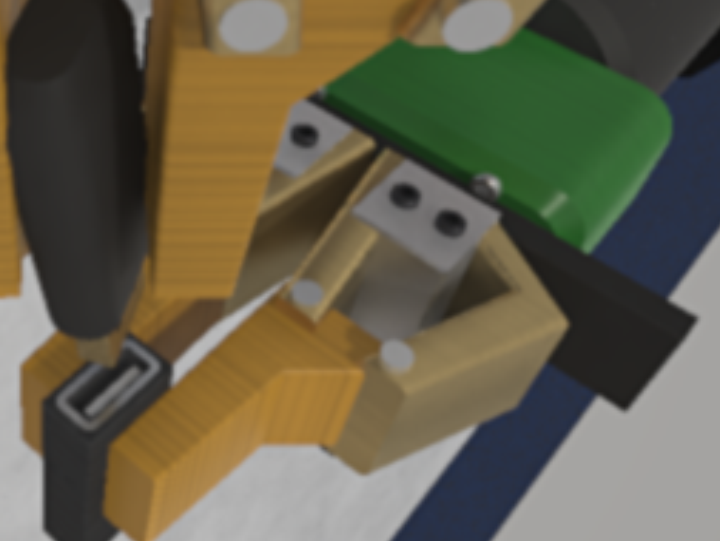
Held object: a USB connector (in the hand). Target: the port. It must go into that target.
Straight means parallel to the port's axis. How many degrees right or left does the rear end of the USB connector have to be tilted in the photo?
7° right.

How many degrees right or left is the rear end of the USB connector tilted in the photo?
7° left.

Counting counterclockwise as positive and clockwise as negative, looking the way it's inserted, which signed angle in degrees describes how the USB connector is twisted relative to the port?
23°

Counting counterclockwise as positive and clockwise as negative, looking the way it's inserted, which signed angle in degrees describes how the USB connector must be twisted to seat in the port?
-23°

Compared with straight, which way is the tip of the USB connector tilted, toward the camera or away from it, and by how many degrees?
Away from the camera, 8°

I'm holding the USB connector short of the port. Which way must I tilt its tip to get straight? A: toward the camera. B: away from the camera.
A

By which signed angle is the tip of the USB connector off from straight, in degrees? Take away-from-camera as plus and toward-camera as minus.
+8°

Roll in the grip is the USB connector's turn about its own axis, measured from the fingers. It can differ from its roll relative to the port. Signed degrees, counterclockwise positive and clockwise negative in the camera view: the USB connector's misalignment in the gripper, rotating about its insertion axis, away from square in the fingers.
-21°
